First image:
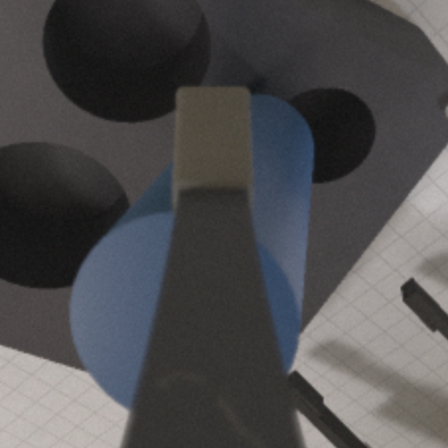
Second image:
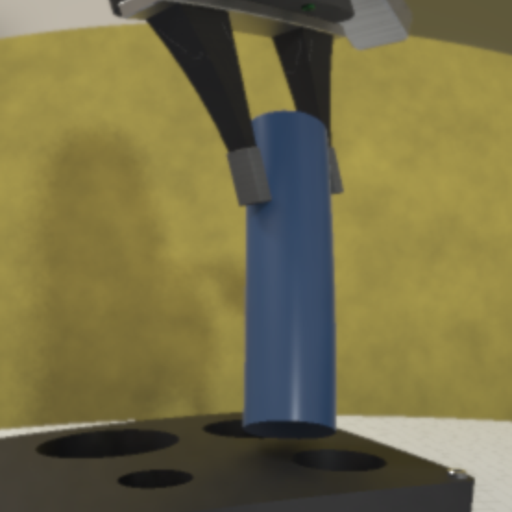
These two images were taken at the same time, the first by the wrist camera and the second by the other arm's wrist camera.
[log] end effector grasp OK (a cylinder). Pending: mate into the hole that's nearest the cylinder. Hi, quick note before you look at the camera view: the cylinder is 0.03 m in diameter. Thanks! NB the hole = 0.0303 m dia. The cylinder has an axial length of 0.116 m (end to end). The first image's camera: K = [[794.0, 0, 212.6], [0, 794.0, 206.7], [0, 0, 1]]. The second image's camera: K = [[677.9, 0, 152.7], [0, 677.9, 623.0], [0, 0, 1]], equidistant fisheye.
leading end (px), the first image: (257, 150)
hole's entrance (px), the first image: (321, 137)
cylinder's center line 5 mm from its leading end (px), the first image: (255, 153)
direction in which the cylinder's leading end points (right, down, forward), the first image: [0.14, -0.26, 0.96]
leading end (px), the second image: (289, 430)
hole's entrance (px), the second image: (338, 459)
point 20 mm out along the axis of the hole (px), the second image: (339, 395)
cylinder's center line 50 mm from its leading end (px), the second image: (290, 287)
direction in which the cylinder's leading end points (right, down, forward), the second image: [-0.04, 1.00, 0.09]
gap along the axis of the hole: 7 mm
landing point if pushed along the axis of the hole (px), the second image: (289, 450)
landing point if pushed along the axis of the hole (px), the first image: (254, 137)
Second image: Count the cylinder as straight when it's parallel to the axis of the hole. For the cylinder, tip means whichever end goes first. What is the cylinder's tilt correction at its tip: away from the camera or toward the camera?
The tip needs 22° away from the camera.
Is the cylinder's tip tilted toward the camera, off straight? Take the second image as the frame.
Yes.
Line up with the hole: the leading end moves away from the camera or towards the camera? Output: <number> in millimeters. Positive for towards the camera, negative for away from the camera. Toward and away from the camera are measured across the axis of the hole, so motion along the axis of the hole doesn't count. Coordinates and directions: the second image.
+10
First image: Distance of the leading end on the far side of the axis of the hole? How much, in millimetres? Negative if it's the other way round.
-6
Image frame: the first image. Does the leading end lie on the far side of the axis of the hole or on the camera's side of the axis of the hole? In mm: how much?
camera's side, 6 mm
